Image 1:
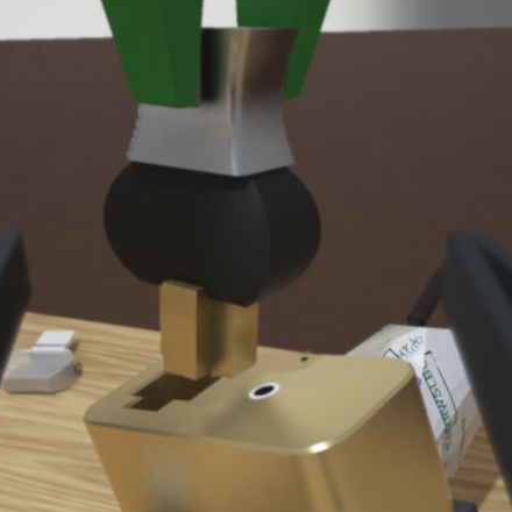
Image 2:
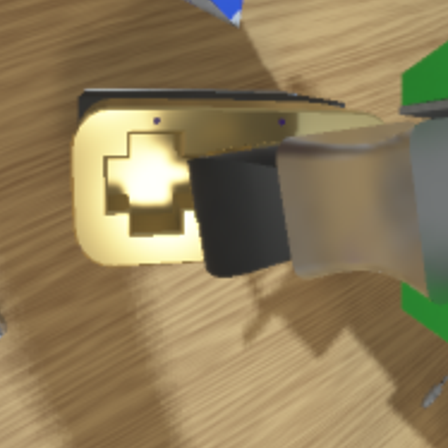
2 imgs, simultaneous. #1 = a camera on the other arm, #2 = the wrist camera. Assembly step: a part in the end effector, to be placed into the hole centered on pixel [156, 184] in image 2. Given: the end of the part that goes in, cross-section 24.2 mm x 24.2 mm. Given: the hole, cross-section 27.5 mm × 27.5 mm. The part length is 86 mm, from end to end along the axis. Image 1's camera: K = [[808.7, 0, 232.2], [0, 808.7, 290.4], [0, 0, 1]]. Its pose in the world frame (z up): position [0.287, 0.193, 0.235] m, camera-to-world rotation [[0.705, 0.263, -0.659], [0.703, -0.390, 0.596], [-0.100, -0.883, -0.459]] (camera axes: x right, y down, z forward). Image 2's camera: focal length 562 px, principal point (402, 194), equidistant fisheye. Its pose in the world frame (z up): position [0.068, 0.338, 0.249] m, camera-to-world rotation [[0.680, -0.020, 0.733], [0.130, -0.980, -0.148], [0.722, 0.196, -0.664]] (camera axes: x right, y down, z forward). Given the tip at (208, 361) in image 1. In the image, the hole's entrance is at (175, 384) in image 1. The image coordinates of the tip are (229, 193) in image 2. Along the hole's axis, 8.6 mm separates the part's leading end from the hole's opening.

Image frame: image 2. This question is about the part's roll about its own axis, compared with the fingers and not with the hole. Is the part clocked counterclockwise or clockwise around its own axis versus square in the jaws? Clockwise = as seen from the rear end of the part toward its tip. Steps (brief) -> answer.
Across its tip, its midline runs from (223, 151) to (236, 234)
Square in the fingers, that would run from (230, 150) to (230, 235)
So it's rolled about 10° counterclockwise
Final answer: counterclockwise

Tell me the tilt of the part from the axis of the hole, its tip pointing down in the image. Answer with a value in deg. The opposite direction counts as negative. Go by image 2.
10

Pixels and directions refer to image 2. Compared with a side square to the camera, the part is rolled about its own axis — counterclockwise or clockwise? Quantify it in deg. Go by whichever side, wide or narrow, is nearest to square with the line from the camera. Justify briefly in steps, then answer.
Across its tip, its midline runs from (223, 151) to (236, 234)
Square to the camera, that would run from (230, 150) to (229, 235)
So it's rolled about 11° counterclockwise
Final answer: counterclockwise, 11 deg

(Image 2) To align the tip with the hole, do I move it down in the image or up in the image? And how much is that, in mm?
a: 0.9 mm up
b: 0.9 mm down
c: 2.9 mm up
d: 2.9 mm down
c

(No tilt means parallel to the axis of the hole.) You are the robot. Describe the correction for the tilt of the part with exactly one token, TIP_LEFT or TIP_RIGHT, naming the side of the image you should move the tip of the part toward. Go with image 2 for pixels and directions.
TIP_RIGHT

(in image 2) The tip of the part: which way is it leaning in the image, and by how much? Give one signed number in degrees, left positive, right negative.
17°

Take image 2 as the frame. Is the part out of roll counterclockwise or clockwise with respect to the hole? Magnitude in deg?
counterclockwise, 7 deg

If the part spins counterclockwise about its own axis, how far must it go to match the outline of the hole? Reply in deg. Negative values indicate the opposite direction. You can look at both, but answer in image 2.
-7
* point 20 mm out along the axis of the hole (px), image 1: (151, 321)
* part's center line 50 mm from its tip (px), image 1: (209, 177)
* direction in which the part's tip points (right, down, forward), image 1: [-0.02, 0.95, 0.32]
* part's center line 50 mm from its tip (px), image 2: (348, 193)
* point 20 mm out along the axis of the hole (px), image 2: (162, 201)
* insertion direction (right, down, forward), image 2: [-0.49, -0.21, 0.85]
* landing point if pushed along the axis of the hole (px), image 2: (223, 186)
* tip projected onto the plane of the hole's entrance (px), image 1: (218, 389)

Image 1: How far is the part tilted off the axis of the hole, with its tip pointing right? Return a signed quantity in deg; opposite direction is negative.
-19

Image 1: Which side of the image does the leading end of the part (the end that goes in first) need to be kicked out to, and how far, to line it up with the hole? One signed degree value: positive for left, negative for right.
-19°
